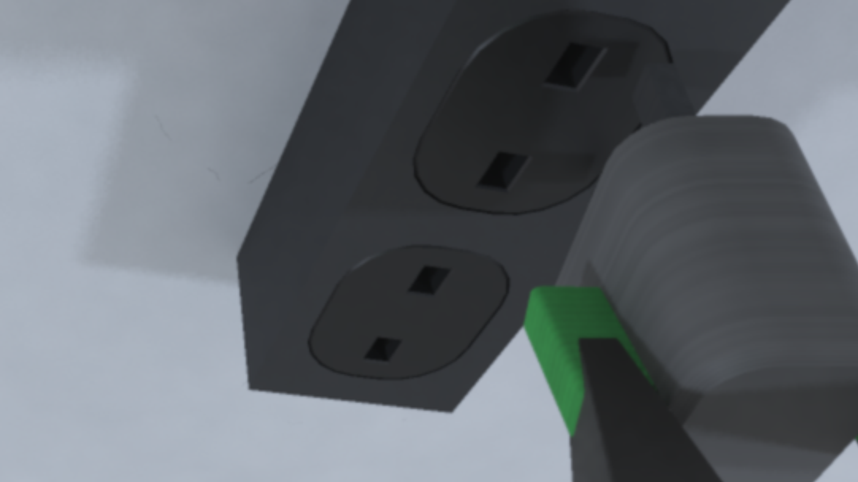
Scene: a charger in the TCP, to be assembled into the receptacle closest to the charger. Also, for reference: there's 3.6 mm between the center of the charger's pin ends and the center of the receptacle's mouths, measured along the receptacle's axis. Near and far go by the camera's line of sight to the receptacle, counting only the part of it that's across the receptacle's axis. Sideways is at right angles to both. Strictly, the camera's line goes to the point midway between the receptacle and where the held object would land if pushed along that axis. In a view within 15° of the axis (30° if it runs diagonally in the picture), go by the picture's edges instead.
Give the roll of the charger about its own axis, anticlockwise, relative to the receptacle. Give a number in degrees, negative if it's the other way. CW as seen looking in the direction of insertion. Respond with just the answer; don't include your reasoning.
+15
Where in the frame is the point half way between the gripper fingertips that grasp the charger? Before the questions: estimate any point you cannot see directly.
(686, 308)
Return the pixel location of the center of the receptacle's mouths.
(537, 122)
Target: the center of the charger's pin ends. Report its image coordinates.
(627, 134)
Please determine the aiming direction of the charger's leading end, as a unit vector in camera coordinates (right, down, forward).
[0.03, -0.78, 0.62]
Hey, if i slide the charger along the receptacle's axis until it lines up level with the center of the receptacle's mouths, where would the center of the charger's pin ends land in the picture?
(620, 118)
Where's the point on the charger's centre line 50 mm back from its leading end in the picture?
(727, 411)
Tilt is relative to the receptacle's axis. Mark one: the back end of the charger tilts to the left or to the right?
left
